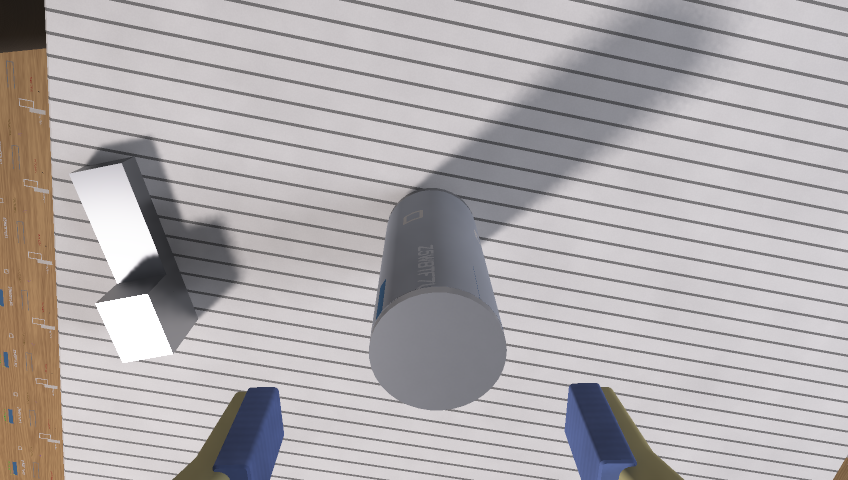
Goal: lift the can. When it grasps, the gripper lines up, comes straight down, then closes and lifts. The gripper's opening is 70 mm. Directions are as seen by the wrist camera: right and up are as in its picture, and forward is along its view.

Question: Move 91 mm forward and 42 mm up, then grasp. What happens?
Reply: The fingers miss it, and close on air.
